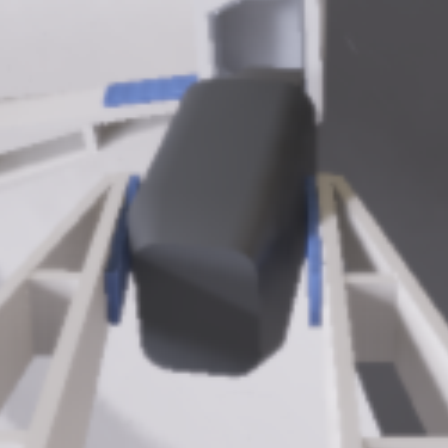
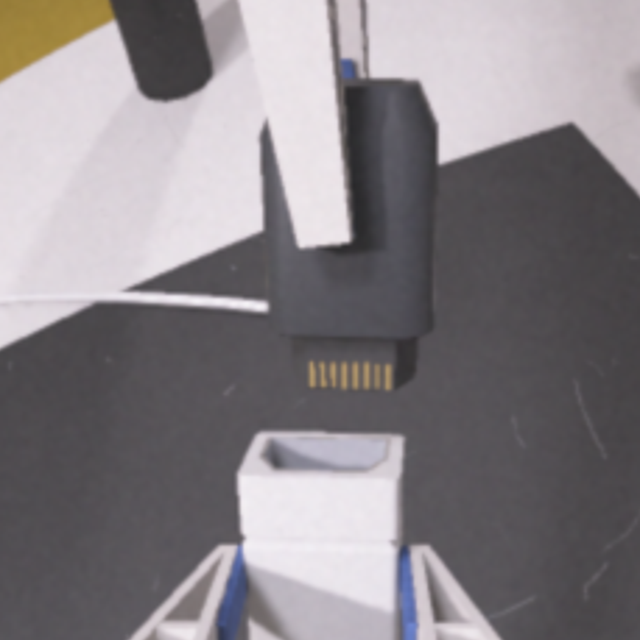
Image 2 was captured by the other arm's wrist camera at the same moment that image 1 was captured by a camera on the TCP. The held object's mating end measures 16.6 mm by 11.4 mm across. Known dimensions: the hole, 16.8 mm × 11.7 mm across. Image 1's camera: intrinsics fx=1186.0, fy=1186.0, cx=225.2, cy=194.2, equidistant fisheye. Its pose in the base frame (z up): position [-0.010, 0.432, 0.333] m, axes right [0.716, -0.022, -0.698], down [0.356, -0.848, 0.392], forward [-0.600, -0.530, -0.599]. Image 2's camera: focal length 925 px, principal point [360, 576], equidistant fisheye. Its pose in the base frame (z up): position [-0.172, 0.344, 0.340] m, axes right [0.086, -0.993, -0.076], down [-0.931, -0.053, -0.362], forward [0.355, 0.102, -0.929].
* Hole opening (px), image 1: [258, 54]
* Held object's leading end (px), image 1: [261, 123]
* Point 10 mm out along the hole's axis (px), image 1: [253, 88]
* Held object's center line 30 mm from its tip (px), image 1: [216, 257]
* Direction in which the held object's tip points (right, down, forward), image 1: [0.19, -0.53, 0.83]
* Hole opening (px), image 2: [324, 454]
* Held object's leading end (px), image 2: [354, 374]
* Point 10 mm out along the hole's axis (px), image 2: [322, 386]
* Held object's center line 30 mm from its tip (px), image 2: [351, 157]
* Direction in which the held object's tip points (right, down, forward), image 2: [0.01, 0.81, 0.58]
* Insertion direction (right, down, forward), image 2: [0.00, 0.87, 0.49]
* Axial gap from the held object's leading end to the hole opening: 11.6 mm
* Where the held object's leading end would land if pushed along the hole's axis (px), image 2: [355, 452]
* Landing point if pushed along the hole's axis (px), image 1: [266, 83]
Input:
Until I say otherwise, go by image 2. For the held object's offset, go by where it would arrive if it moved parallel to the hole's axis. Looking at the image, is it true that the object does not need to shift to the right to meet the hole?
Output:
Yes
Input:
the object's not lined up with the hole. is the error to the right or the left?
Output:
to the right
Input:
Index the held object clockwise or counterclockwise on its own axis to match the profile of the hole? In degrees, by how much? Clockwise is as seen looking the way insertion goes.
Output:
Counterclockwise, 1°
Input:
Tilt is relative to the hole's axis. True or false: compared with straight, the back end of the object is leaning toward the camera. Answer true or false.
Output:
true
